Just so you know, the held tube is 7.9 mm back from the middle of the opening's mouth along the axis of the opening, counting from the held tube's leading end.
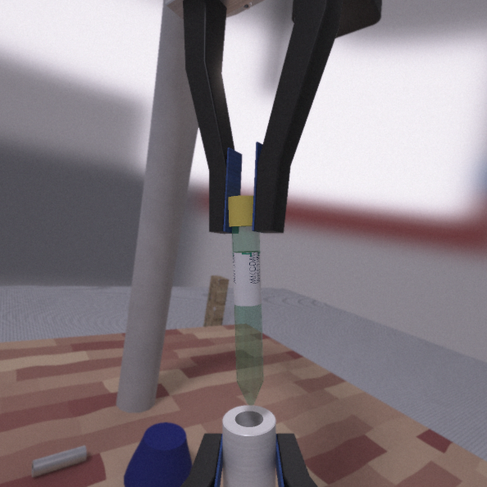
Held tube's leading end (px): [250, 403]
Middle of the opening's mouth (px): [249, 418]
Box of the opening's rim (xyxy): [235, 411, 263, 427]
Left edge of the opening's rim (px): [235, 418]
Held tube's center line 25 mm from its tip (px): [249, 345]
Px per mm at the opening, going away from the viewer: 1.3
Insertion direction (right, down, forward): [0.00, 1.00, 0.04]
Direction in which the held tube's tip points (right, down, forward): [0.03, 1.00, 0.05]
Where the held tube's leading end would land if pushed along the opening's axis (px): [250, 421]

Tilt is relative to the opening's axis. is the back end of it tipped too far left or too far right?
left

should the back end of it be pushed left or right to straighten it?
right

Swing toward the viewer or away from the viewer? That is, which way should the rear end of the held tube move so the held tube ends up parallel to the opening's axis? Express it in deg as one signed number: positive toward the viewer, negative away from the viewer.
-1

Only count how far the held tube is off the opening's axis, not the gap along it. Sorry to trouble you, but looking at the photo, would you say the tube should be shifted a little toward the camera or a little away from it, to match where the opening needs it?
away

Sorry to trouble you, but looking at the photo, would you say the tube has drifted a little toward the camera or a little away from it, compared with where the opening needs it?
toward
